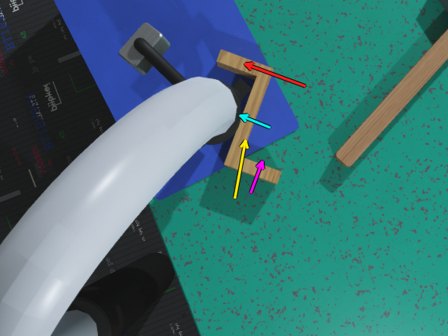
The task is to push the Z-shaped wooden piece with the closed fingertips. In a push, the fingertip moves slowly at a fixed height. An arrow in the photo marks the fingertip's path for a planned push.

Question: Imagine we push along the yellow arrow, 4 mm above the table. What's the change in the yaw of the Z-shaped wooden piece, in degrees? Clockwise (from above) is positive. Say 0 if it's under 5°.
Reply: 0

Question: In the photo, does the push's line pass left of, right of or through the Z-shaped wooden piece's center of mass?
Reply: Through it

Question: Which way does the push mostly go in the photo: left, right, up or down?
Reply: up

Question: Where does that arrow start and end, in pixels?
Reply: From (235, 197) to (245, 140)
